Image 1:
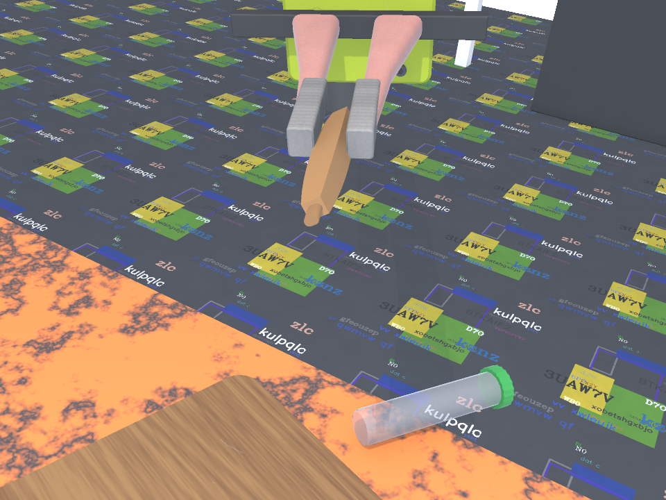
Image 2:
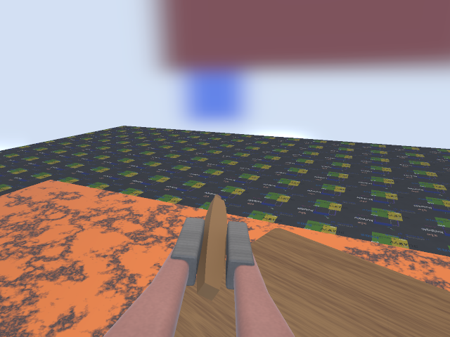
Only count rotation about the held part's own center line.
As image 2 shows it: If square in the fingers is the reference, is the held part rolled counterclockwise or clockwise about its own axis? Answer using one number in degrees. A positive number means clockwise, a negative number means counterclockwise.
25
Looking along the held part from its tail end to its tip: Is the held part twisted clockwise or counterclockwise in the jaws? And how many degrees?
25° clockwise
